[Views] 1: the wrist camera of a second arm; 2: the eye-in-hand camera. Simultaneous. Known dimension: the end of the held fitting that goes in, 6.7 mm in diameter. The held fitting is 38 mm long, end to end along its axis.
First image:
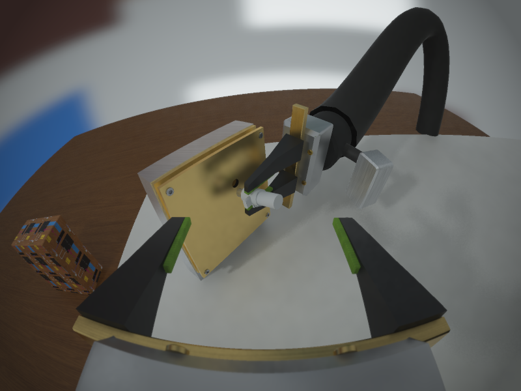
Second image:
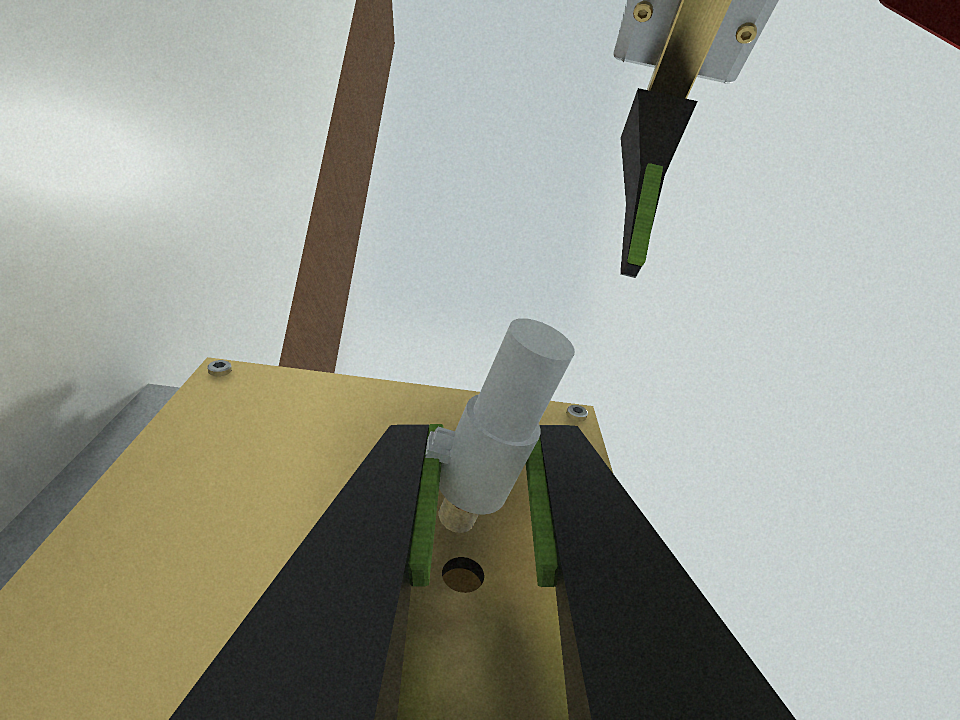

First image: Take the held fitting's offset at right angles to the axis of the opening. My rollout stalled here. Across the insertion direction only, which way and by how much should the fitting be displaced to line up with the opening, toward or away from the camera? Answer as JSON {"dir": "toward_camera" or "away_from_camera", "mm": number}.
{"dir": "away_from_camera", "mm": 1}
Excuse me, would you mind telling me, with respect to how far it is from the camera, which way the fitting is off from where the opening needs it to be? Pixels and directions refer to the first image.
Too near the camera
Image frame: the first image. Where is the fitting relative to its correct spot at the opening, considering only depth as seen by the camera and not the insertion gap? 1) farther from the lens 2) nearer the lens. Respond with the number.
2
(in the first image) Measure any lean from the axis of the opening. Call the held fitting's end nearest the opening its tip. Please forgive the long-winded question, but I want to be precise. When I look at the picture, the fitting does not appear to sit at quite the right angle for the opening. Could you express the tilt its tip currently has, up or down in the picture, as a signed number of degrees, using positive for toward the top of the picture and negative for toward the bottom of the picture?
-8°
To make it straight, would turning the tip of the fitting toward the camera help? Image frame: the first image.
Yes
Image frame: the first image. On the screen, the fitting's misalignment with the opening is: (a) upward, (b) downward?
(b) downward
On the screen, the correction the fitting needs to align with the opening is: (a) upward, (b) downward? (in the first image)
(a) upward
